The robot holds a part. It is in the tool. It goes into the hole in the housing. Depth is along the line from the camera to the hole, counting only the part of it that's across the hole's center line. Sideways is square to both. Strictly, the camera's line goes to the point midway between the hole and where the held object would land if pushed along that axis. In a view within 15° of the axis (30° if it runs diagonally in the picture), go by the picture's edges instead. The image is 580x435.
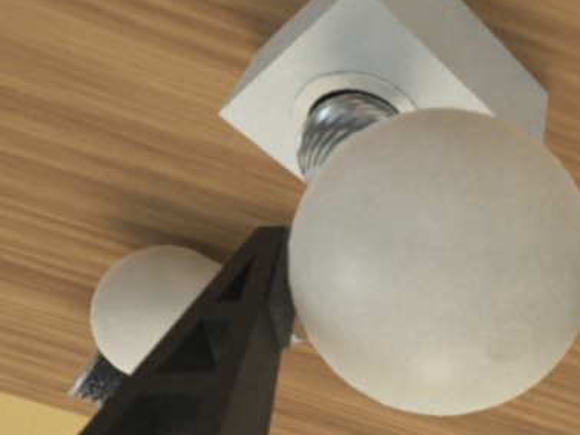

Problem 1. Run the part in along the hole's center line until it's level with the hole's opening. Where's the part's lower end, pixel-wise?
[365, 109]
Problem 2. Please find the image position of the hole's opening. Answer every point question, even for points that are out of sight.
[359, 134]
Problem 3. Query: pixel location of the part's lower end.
[350, 147]
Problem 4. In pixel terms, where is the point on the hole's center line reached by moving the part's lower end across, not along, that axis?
[344, 172]
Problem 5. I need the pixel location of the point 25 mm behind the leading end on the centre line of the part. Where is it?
[384, 188]
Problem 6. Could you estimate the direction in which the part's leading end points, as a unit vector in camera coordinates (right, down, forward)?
[-0.39, -0.43, 0.81]
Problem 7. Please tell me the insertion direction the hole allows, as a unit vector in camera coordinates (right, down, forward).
[0.15, -0.72, 0.68]
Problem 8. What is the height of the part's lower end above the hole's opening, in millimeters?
14.3
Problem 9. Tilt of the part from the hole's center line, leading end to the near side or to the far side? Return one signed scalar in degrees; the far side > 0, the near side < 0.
30
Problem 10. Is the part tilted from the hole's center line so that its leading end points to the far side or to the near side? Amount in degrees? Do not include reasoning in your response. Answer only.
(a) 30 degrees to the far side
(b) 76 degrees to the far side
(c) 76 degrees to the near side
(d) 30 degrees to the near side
a
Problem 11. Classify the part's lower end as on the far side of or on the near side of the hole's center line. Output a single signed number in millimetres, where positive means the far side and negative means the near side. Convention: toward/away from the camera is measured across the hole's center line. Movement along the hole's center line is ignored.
-8.0
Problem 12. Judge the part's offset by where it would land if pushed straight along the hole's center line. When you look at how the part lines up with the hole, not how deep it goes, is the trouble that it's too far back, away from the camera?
No
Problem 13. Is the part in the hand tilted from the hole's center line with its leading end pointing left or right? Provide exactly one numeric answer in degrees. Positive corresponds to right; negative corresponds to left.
-22
